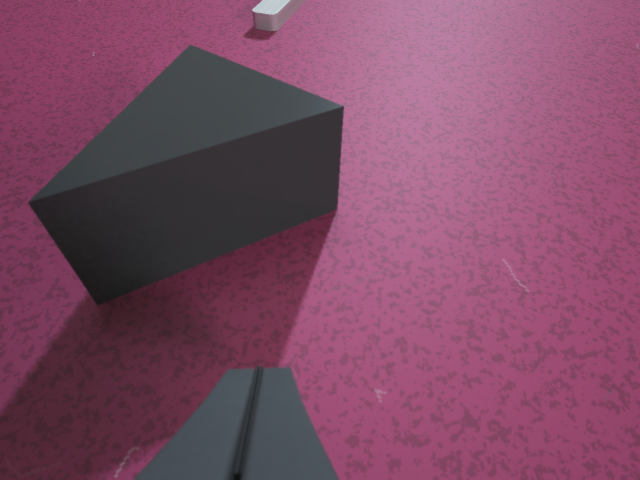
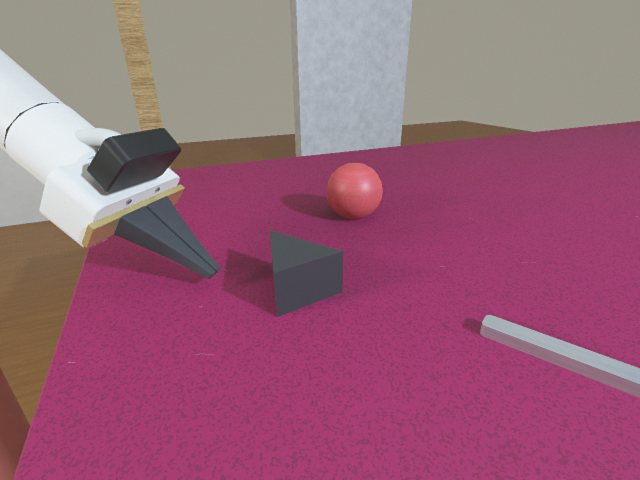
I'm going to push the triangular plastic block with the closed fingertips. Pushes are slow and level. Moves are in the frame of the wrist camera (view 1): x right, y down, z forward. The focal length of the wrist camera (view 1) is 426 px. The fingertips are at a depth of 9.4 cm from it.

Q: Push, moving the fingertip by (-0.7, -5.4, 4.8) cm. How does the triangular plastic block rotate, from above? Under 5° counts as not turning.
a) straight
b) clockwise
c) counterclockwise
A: c
